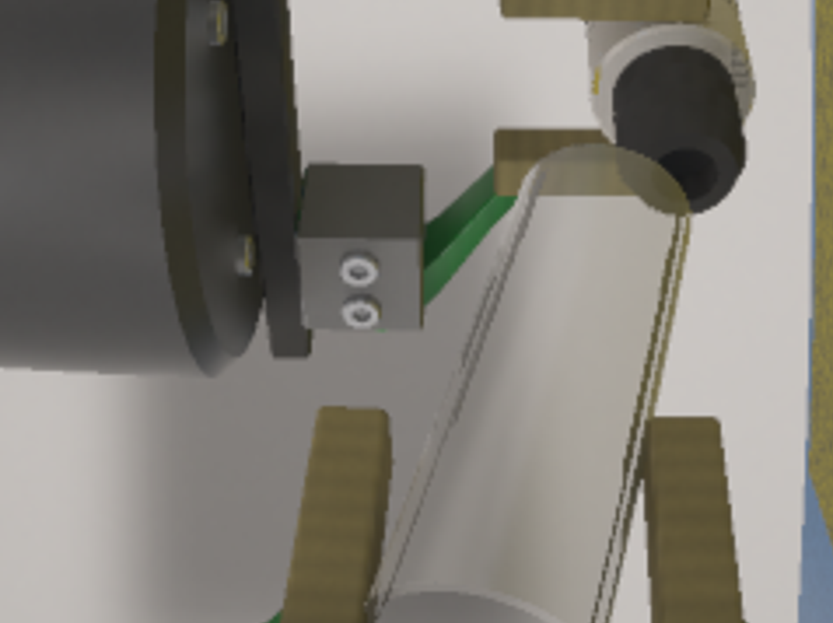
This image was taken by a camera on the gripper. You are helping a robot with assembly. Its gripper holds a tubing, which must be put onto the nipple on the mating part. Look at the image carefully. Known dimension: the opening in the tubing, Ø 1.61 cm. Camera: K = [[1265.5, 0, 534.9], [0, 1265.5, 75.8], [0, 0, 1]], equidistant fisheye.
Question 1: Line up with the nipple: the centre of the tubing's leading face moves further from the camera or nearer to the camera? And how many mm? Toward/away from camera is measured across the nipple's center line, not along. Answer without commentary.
6.5 mm further
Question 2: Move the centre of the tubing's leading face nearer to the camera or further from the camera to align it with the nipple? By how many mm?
6.5 mm further
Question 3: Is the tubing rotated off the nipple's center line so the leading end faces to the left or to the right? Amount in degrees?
12° right
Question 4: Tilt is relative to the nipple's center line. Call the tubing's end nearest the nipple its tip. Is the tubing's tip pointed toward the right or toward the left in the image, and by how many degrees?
Toward the right, 12°
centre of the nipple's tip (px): (684, 175)
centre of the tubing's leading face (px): (605, 213)
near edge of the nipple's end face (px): (681, 133)
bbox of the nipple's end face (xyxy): [632, 133, 737, 216]
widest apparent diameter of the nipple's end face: 105 px
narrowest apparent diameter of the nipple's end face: 82 px
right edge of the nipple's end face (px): (737, 170)
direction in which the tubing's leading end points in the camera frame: [0.22, -0.54, 0.81]
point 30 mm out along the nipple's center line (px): (709, 363)
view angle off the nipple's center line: 38°
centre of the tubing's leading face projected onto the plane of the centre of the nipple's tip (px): (601, 138)
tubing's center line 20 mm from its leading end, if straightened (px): (612, 350)
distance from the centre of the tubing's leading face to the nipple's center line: 11.2 mm
